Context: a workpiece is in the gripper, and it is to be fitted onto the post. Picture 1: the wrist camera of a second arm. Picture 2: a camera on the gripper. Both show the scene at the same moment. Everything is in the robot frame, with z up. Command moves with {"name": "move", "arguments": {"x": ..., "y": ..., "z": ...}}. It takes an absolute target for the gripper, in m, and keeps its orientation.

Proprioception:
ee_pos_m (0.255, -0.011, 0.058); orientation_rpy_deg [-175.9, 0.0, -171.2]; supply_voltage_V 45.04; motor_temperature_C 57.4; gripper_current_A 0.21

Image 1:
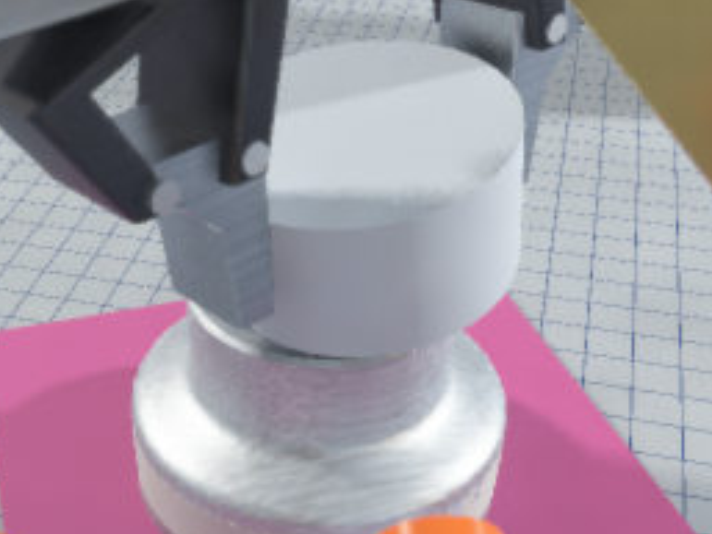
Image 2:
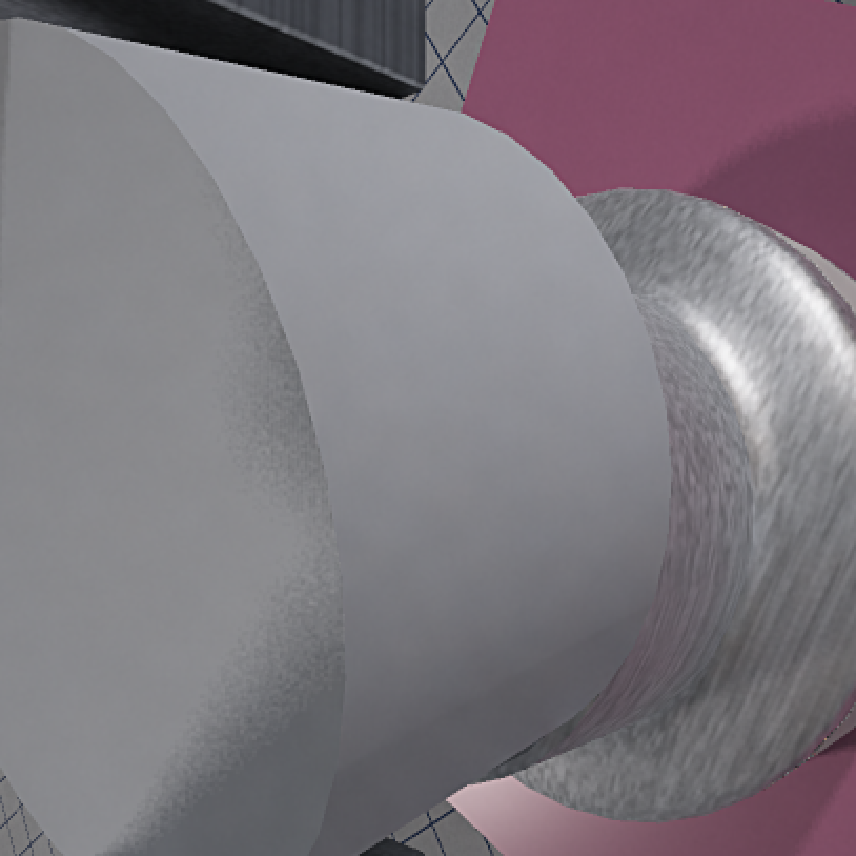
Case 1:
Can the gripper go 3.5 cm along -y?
{"name": "move", "arguments": {"x": 0.255, "y": -0.046, "z": 0.058}}
